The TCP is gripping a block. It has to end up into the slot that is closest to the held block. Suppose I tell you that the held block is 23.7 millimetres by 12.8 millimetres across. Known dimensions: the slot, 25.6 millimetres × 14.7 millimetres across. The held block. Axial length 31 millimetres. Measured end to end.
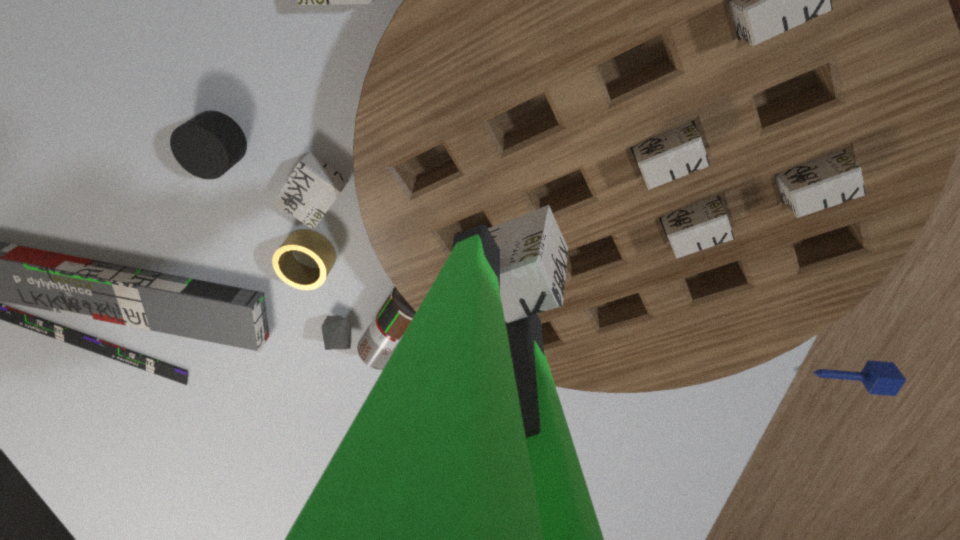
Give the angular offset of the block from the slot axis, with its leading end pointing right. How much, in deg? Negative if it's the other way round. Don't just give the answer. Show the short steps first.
Leading end at (517, 240)
20 mm back along its center line: (506, 275)
If it were straight, that would be at (512, 286)
The difference has a component of 7.0 px left
At about 4.27 px/mm, that's 7.0 / 4.27 = 1.6 mm
Its rear end leans asin(1.6 / 20) = 5° that way, so its leading end points right
Answer: 5

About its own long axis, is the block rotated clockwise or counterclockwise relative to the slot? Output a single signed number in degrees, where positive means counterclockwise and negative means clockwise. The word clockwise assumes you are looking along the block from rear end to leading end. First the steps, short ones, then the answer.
Across its leading end, its midline runs from (480, 254) to (555, 226)
Matched to the slot, that would run from (481, 254) to (555, 225)
So it's rolled about 1° clockwise
Answer: -1

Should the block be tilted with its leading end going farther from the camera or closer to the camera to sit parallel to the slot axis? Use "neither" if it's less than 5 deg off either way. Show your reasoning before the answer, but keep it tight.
Leading end at (517, 240)
20 mm back along its center line: (506, 275)
If it were straight, that would be at (512, 286)
The difference has a component of 9.0 px closer to the camera
At about 3.39 px/mm, that's 9.0 / 3.39 = 2.7 mm
Its rear end leans asin(2.7 / 20) = 8° that way, so its leading end points farther from the camera
Answer: Closer

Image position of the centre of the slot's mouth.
(522, 124)

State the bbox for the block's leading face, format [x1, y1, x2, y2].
[471, 207, 563, 271]

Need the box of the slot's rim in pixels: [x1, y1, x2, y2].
[486, 93, 559, 152]

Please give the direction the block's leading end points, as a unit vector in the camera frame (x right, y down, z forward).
[0.20, -0.45, 0.87]

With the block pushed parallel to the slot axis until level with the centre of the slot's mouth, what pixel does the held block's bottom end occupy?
(529, 124)

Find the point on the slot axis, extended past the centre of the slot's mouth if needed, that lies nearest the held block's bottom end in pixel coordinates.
(507, 240)
